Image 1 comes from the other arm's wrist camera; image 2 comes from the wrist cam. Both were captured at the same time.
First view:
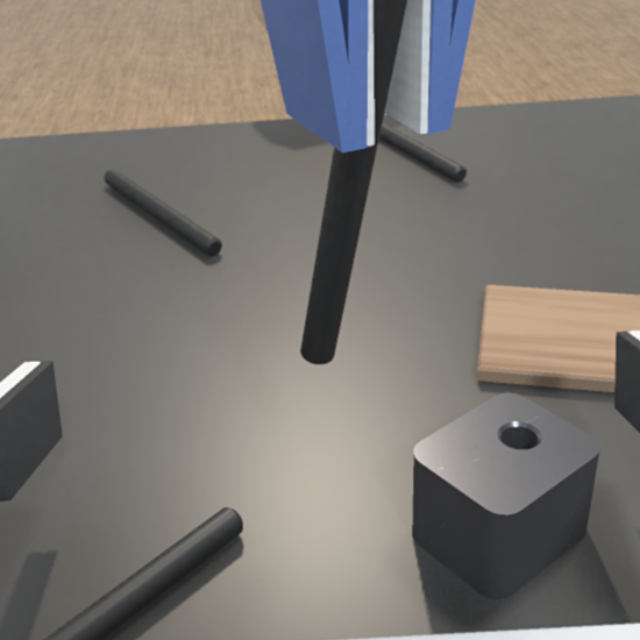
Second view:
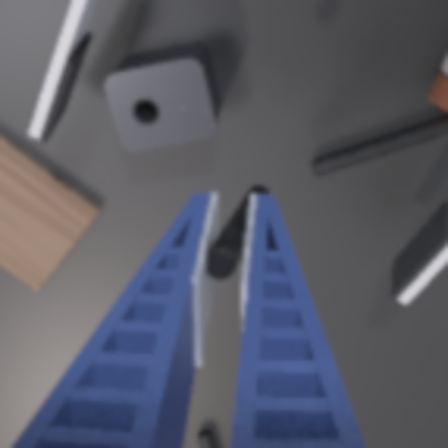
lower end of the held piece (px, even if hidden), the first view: (316, 355)
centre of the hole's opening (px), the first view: (519, 435)
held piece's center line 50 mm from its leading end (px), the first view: (369, 73)
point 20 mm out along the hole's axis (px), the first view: (529, 338)
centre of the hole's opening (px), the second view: (145, 111)
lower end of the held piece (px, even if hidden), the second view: (259, 195)
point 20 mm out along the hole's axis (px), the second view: (131, 138)
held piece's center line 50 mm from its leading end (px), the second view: (233, 239)
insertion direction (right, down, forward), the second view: [0.02, -0.35, 0.94]
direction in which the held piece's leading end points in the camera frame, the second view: [0.08, -0.09, 0.99]
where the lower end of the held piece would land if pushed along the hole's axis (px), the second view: (261, 166)
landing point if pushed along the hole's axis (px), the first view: (321, 444)
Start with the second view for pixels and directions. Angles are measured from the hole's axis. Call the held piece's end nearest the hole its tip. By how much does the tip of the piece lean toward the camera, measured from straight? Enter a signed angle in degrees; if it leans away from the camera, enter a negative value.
-13°
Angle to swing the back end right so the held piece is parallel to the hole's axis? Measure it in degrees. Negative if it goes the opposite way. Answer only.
8
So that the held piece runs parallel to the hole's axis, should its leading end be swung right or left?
left
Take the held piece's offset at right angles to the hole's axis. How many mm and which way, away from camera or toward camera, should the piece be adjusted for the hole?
5.7 mm toward the camera.
